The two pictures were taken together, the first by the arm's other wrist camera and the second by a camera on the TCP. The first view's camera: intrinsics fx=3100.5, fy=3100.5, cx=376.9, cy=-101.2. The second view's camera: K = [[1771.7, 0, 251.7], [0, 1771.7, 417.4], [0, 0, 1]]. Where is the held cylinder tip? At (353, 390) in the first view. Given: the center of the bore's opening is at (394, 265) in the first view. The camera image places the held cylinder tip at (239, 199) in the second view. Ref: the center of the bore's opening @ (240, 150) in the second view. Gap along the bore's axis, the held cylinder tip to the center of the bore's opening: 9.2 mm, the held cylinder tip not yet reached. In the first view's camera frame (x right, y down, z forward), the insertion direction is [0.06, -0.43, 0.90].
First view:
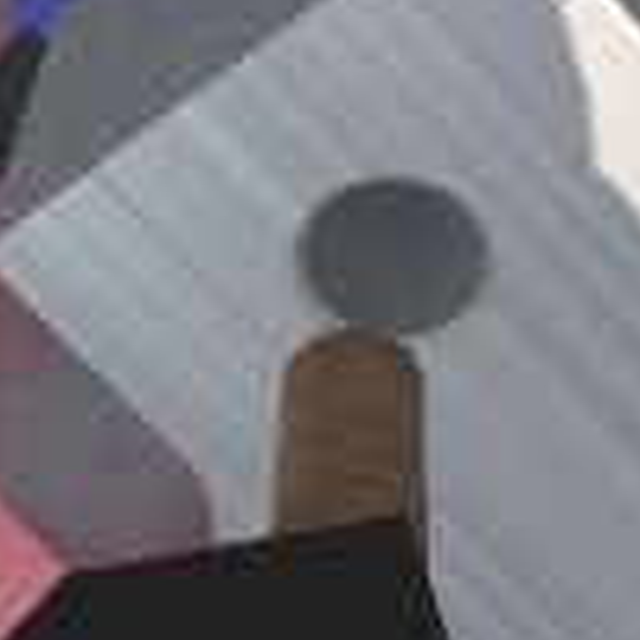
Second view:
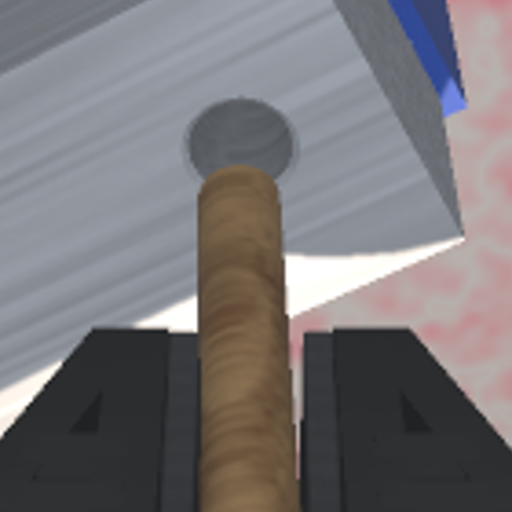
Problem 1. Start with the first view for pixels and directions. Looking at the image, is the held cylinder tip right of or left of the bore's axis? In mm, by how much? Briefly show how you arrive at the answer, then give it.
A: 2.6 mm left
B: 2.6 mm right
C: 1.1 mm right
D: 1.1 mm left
Leading end at (353, 390), bore at (394, 265)
Gap along the axis ≈ 9.2 mm
Pushed straight in, it lands at (368, 270)
Its miss has a component of 25.4 px left
Scale that way ≈ 22.76 px/mm
Offset = 25.4 / 22.76 = 1.1 mm
Final answer: D
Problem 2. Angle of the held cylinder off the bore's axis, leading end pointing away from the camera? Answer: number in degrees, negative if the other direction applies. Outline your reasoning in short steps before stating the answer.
If it were straight, the held cylinder would be seen about 35° from end-on
It's seen about 32° from end-on
Its back end leans 35 - 32 = 3° toward the camera, so its leading end points away from the camera
Final answer: 3
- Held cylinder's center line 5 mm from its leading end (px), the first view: (351, 458)
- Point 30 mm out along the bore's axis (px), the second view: (238, 386)
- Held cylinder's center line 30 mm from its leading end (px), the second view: (249, 486)
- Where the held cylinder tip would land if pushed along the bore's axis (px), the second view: (239, 137)
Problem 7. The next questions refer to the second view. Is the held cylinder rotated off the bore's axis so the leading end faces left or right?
Left
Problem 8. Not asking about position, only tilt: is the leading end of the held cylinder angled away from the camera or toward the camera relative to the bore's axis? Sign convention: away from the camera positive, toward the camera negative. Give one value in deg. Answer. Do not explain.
-3
